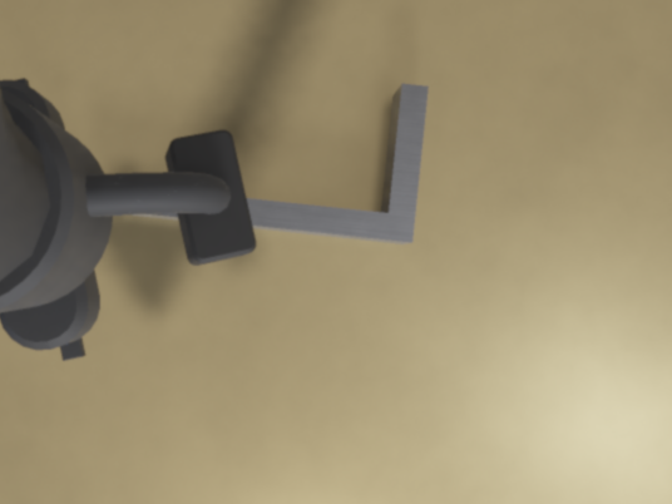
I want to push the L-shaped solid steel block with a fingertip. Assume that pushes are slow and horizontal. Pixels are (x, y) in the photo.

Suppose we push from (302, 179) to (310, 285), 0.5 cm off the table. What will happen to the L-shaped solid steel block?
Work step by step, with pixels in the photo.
In the photo, it goes mostly down.
The center of mass is at (303, 196).
The push's line passes through the center of mass.
Pushing down, through the center of mass, slides it with almost no turn.
Answer: It slides along with almost no turn.
